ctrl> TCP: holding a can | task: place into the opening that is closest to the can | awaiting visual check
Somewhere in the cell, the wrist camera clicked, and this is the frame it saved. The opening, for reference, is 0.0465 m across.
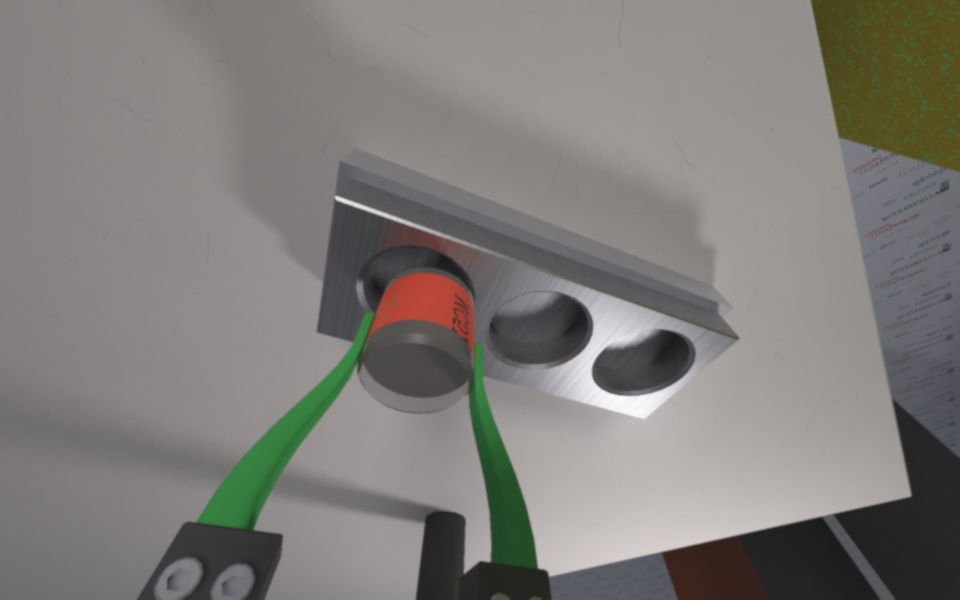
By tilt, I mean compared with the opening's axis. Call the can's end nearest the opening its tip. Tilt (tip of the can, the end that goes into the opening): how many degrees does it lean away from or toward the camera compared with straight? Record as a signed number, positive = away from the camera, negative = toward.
2°
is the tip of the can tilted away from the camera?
yes
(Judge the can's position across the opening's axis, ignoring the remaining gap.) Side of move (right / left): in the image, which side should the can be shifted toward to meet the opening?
Left
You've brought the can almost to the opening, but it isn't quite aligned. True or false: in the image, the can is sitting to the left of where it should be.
False
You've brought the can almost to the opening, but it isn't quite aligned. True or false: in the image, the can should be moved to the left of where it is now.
True
